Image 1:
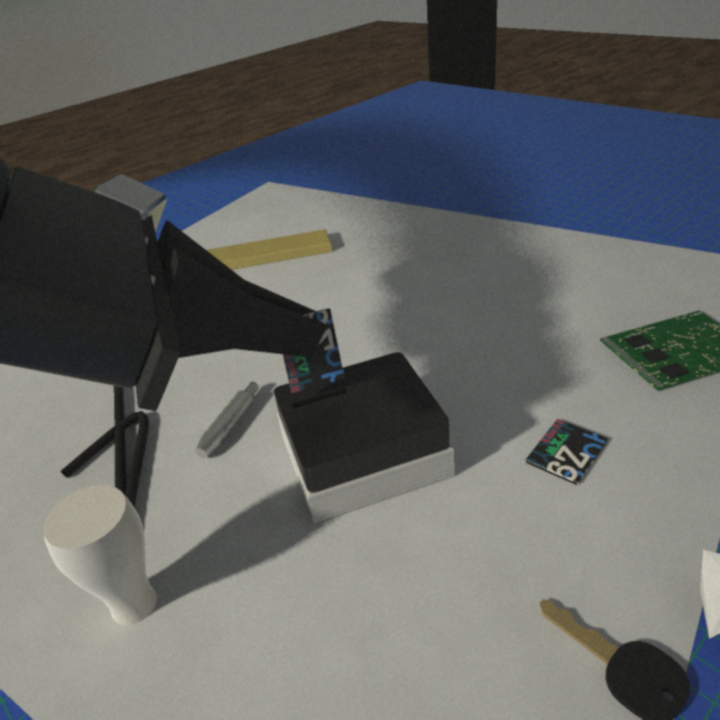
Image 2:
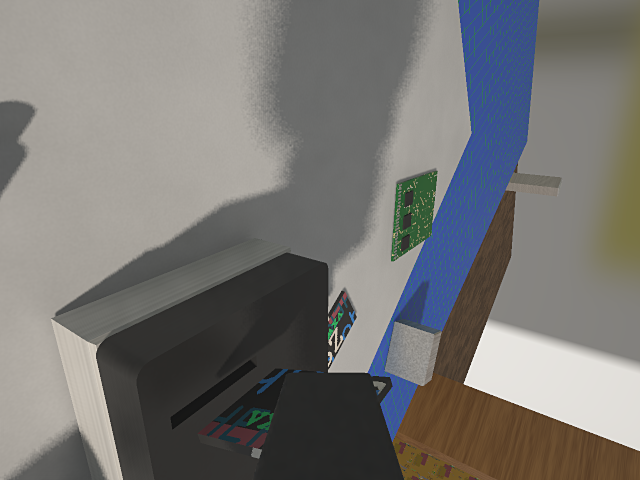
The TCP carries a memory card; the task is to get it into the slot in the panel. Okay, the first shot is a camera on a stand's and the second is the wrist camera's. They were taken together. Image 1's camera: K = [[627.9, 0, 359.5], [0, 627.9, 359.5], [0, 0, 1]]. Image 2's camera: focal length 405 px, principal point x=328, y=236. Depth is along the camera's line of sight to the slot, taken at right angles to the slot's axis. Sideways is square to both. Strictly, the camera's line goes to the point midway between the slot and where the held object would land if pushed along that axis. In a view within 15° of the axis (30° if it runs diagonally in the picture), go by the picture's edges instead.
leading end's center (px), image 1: x=318, y=385
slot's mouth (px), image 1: x=320, y=398
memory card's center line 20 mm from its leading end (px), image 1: x=308, y=341
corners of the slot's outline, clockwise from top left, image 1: x=291, y=403, x=345, y=387, x=348, y=392, x=293, y=408
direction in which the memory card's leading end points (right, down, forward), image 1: [0.18, 0.94, 0.30]
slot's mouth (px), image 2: x=218, y=388
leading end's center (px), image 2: x=241, y=401
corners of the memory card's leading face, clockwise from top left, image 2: x=196, y=433, x=275, y=368, x=277, y=375, x=200, y=442
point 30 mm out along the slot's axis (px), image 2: x=325, y=449
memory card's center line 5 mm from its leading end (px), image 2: x=257, y=404
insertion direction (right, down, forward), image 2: [-0.83, -0.19, 0.53]
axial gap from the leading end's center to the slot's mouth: 7 mm
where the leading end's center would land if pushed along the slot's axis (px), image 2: x=219, y=388
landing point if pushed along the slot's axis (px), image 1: x=320, y=398
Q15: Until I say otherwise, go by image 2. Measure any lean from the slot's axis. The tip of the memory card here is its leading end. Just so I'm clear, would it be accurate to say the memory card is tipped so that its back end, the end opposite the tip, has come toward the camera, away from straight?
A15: Yes
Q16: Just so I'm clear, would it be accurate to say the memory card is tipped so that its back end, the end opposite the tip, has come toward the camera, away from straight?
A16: Yes
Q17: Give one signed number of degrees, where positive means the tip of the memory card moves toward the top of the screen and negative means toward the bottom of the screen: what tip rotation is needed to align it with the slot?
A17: 12.5
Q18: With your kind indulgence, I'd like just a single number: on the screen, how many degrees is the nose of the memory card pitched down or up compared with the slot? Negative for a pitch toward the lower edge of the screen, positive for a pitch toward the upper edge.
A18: -12.5°
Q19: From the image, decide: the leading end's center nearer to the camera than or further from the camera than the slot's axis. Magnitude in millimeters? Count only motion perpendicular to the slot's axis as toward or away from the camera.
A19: 0 mm
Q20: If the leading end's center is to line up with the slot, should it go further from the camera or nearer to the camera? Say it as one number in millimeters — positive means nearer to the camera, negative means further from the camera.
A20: 0
